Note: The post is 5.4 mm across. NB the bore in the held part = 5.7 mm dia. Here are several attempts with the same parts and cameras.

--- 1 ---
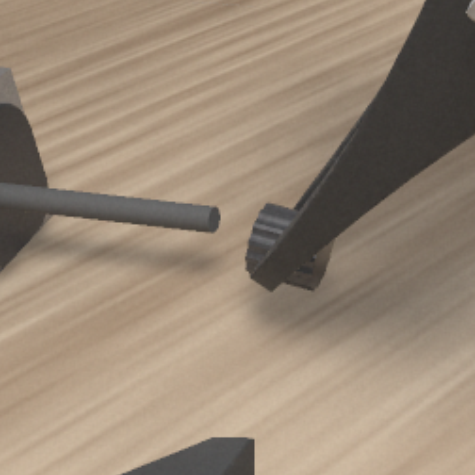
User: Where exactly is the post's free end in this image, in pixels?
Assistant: (214, 219)

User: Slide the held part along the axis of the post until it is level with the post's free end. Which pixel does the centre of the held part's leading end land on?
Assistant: (205, 231)

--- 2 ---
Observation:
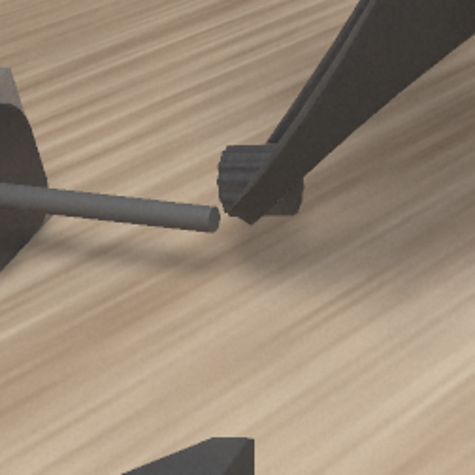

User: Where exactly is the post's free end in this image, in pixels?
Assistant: (214, 219)

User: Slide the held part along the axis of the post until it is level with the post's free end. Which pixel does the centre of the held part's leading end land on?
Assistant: (225, 180)

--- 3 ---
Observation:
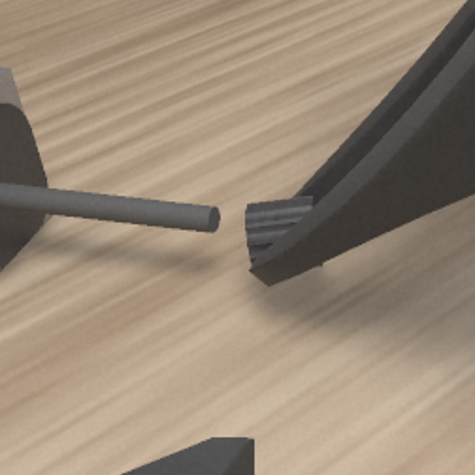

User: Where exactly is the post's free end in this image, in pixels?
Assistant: (214, 219)

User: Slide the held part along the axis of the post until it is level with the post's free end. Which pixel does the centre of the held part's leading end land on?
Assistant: (216, 234)

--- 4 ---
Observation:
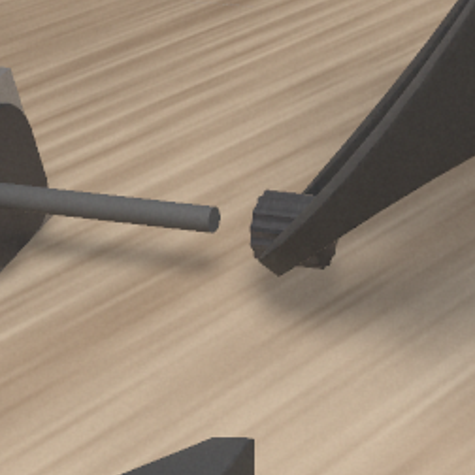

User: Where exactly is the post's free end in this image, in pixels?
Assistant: (214, 219)

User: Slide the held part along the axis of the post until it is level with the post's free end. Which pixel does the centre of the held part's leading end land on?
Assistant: (214, 219)

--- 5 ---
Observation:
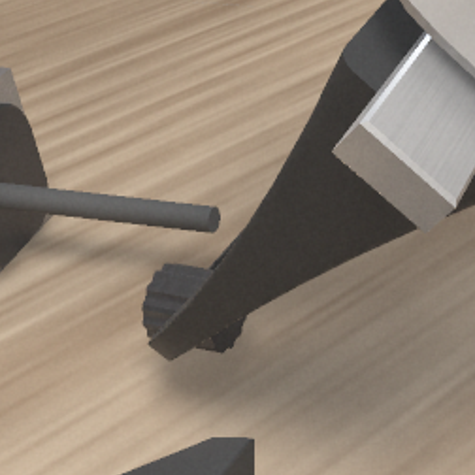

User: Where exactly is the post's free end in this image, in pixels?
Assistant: (214, 219)

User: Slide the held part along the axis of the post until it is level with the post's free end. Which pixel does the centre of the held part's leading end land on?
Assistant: (160, 300)

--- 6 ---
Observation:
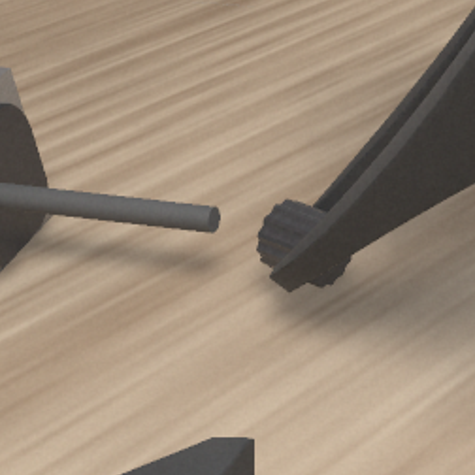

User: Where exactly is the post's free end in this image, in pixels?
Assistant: (214, 219)

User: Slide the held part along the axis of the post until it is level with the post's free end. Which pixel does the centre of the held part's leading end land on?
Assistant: (222, 226)

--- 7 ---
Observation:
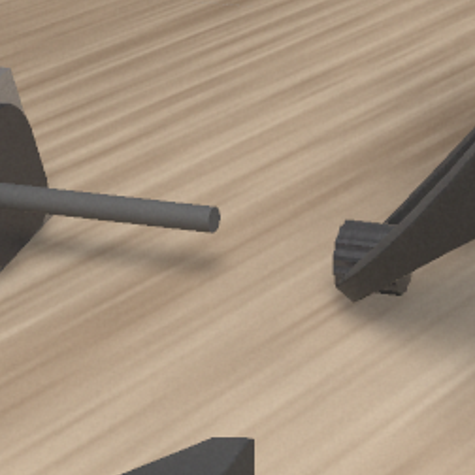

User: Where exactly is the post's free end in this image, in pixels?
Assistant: (214, 219)

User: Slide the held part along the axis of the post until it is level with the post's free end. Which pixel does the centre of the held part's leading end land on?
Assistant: (234, 240)

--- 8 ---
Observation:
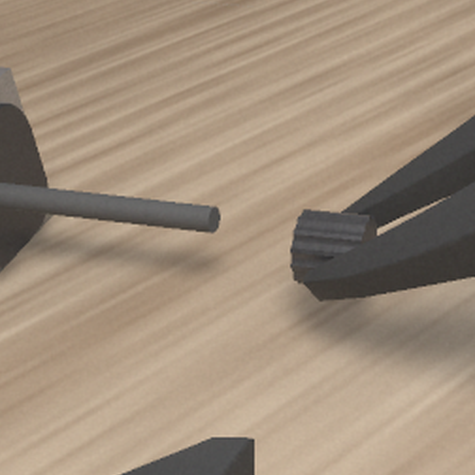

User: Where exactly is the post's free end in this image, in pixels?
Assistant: (214, 219)

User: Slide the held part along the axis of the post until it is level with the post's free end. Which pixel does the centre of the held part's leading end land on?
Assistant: (202, 234)
